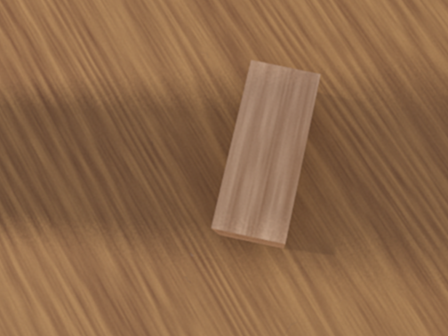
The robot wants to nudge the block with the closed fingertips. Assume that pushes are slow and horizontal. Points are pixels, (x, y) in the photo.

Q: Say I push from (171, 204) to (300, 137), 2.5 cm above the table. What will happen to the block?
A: It slides, and turns counterclockwise by about 25° (seen from above).
